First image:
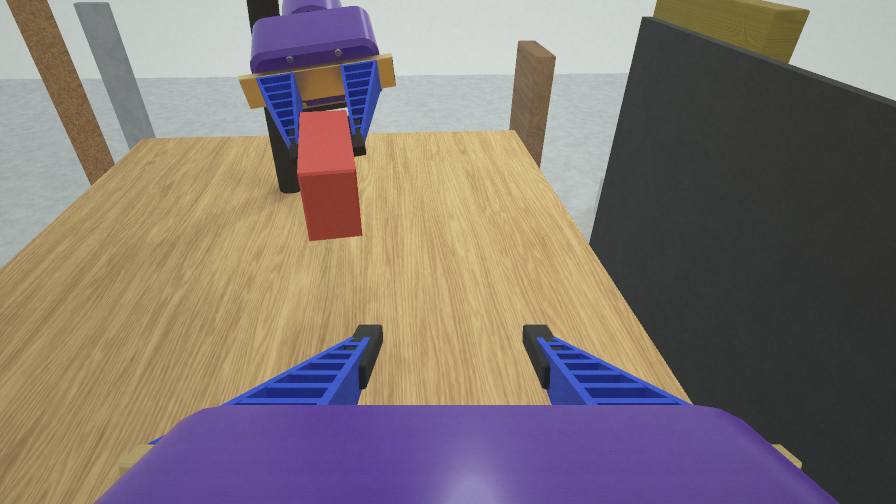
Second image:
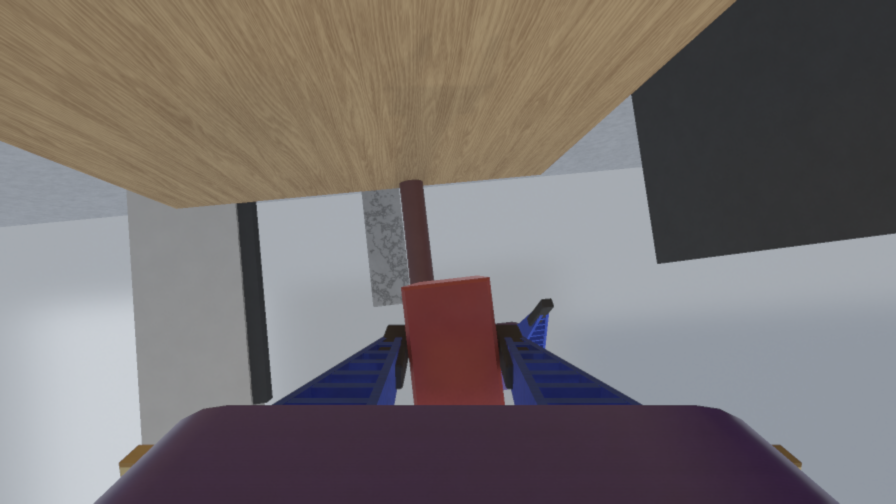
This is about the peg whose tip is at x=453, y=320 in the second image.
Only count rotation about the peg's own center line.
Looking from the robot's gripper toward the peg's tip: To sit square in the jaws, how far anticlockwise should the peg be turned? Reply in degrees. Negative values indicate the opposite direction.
-7

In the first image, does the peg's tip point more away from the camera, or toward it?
Toward
